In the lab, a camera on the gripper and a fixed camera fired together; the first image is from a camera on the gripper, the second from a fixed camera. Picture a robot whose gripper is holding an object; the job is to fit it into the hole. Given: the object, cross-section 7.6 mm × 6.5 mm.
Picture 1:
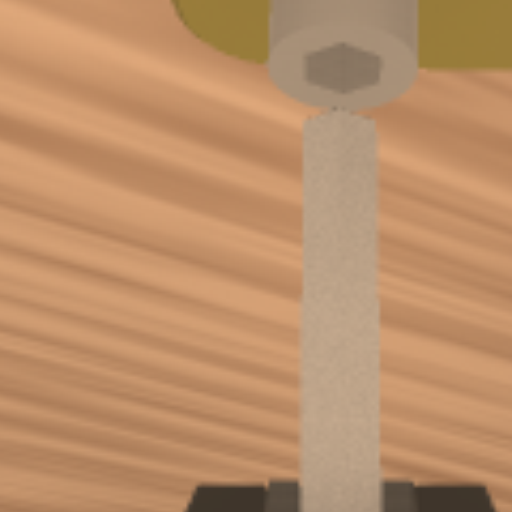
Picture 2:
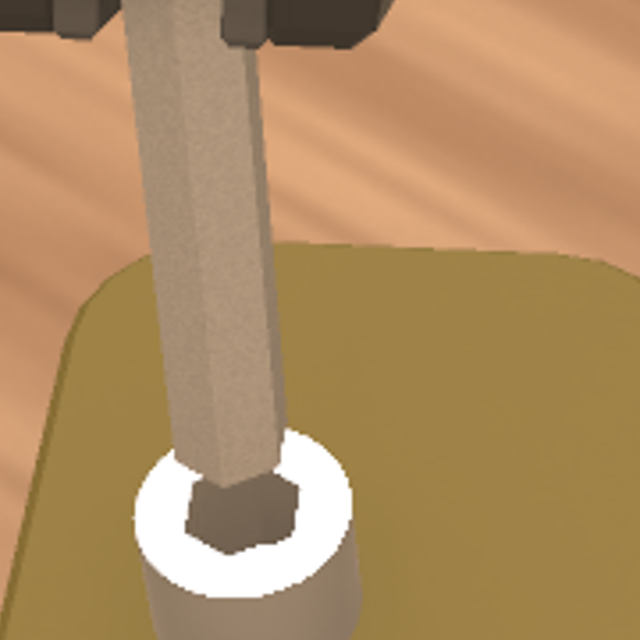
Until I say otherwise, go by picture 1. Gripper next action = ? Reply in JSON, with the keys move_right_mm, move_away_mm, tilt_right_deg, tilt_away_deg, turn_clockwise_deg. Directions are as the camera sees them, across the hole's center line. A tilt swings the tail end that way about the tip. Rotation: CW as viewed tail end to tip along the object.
{"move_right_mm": 0.1, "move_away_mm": 0.1, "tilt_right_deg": -2, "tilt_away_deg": 2, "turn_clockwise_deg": 0}
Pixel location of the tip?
(339, 128)
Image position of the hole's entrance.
(342, 69)
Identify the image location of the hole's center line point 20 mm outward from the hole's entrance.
(337, 264)
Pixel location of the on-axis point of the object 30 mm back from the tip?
(340, 435)
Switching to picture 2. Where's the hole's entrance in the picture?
(242, 509)
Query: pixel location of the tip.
(232, 446)
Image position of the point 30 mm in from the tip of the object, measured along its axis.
(198, 108)
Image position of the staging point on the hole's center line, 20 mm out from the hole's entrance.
(211, 306)
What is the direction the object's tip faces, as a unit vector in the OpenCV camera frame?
[0.01, 0.72, 0.69]
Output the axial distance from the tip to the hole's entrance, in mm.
6.4 mm
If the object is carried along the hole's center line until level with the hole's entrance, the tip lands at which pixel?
(241, 508)
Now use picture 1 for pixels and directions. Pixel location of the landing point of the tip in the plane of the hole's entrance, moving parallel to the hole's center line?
(341, 68)
